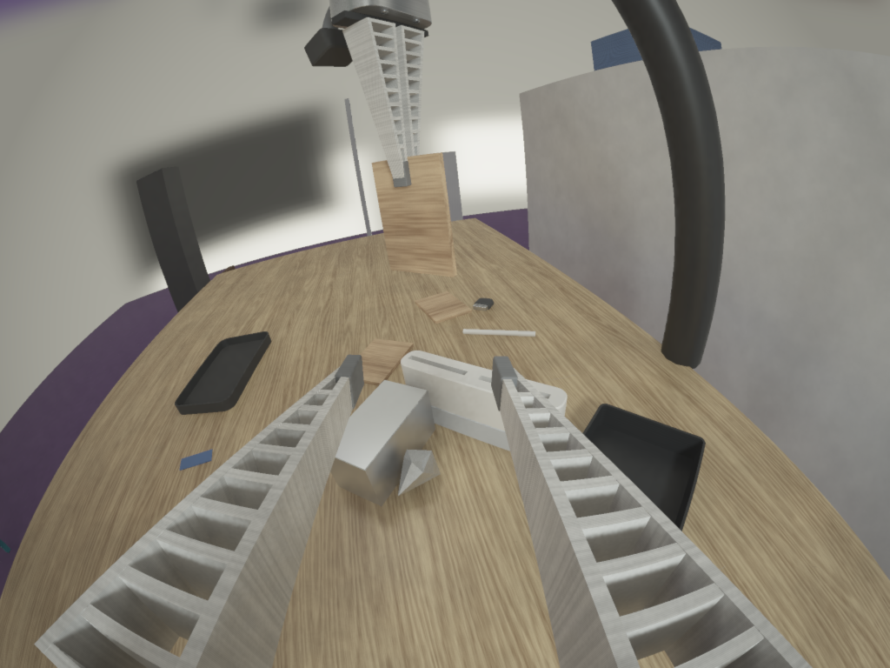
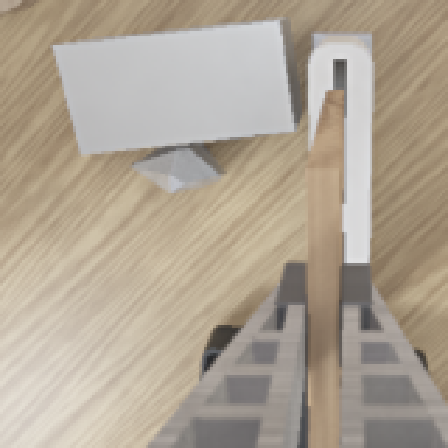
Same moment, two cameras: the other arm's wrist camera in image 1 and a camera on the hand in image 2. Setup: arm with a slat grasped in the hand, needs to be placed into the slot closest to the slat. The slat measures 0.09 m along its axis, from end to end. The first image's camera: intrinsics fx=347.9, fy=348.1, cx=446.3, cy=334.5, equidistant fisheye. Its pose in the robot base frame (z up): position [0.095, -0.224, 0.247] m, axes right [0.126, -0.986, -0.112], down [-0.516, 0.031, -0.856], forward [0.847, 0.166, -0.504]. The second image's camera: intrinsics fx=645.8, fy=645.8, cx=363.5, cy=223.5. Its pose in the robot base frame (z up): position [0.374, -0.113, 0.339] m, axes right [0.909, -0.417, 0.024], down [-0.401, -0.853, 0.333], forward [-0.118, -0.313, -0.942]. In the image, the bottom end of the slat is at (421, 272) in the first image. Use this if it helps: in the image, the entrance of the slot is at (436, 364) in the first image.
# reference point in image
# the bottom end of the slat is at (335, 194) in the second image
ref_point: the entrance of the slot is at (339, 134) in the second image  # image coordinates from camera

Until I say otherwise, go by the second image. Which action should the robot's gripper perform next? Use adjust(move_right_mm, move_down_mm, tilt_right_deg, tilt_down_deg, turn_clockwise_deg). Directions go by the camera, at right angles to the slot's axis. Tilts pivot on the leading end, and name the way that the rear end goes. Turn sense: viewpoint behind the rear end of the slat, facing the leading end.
adjust(0.3, 0.1, 0, 0, 0)
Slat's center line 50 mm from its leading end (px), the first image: (412, 210)
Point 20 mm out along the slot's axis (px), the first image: (433, 346)
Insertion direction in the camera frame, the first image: [0.11, 0.86, 0.50]
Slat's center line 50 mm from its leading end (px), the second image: (330, 258)
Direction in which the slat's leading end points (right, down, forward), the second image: [-0.02, -0.33, 0.94]
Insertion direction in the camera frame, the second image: [-0.02, -0.33, 0.94]
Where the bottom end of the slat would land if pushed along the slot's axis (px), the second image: (338, 134)
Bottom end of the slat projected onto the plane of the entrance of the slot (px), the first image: (436, 364)
